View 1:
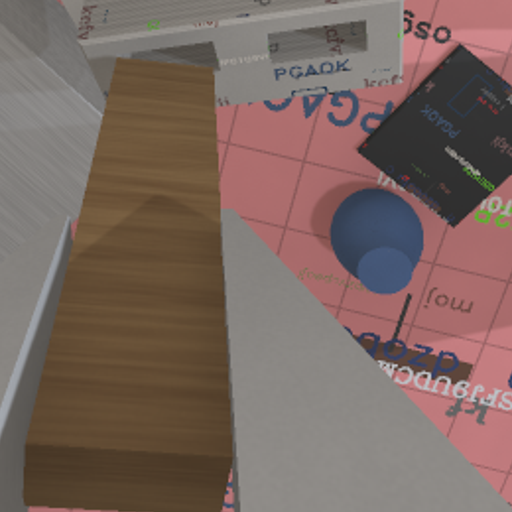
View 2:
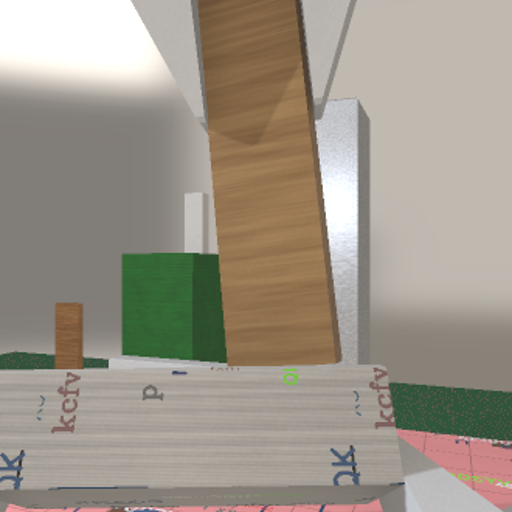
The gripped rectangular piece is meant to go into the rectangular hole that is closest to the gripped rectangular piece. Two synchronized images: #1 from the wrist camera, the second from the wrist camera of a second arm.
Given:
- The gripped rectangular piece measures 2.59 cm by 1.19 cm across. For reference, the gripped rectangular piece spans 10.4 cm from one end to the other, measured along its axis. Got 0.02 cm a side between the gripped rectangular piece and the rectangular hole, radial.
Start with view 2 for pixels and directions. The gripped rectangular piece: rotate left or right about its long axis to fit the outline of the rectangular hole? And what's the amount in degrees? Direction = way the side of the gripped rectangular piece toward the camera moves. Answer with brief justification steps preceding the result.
Across its tip, its midline runs from [235, 369] to [339, 361]
Matched to the rectangular hole, that would run from [233, 370] to [338, 361]
So it's rolled about 18° left
Answer: right, 18°
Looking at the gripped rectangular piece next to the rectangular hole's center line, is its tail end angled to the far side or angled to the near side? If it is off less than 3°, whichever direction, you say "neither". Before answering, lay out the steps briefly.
Tip at [286, 365]
50 mm back along its center line: [266, 168]
If it were straight, that would be at [275, 200]
The difference has a component of 41.9 px to the near side
At about 2.28 px/mm, that's 41.9 / 2.28 = 18.4 mm
Its tail end leans asin(18.4 / 50) = 22° that way, so its tip points to the far side
Answer: near side
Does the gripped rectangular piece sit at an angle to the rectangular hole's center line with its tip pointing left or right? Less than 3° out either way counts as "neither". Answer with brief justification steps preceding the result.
Tip at [286, 365]
50 mm back along its center line: [266, 168]
If it were straight, that would be at [275, 200]
The difference has a component of 7.2 px left
At about 3.67 px/mm, that's 7.2 / 3.67 = 2.0 mm
Its tail end leans asin(2.0 / 50) = 2° that way, so its tip points right
Answer: neither
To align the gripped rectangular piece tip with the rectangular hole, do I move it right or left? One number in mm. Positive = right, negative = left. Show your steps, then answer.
Tip at [286, 365], rectangular hole at [279, 381]
Gap along the axis ≈ 4.6 mm
Pushed straight in, it lands at [287, 384]
Its miss has a component of 8.0 px right
Scale that way ≈ 4.23 px/mm
Offset = 8.0 / 4.23 = 1.9 mm
Answer: -1.9
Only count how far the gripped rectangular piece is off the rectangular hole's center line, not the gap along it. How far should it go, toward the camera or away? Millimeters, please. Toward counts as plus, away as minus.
+2.3 mm
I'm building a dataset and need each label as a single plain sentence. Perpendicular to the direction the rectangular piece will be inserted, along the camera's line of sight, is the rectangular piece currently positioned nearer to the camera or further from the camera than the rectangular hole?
It is positioned further from the camera.
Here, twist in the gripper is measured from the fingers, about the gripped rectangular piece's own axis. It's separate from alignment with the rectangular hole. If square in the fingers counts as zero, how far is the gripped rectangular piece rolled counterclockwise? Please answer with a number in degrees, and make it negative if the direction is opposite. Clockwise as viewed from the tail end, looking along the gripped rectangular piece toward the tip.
-9
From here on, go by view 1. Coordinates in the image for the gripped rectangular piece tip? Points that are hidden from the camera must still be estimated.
[163, 81]
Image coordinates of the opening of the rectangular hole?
[169, 62]
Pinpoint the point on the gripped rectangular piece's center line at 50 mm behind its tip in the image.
[152, 203]
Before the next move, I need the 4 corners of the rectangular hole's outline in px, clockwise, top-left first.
[116, 54], [212, 41], [220, 70], [128, 83]
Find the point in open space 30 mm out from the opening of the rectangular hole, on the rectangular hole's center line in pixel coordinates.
[166, 157]
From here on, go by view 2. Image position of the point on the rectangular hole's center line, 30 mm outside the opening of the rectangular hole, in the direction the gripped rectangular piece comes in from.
[272, 270]
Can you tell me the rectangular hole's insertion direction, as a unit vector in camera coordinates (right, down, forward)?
[0.01, 0.87, -0.50]
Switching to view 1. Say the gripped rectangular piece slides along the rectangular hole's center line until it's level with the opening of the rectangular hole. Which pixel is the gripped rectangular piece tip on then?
[163, 68]
